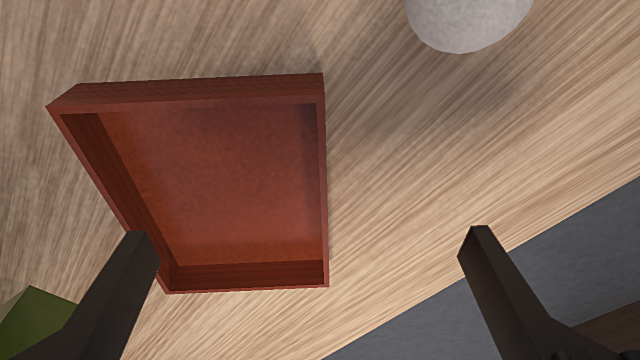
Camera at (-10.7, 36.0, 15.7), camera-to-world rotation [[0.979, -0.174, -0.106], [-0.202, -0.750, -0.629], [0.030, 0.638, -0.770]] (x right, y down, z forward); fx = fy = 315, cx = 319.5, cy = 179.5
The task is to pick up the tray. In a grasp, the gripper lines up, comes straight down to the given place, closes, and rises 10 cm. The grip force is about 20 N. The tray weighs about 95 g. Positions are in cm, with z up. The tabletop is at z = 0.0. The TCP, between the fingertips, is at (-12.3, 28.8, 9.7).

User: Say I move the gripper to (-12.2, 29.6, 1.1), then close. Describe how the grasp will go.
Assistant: A finger hits the tray on the way in.

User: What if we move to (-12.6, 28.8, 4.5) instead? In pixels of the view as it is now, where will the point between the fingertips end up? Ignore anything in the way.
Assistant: (303, 147)

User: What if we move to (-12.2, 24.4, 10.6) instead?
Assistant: (341, 338)
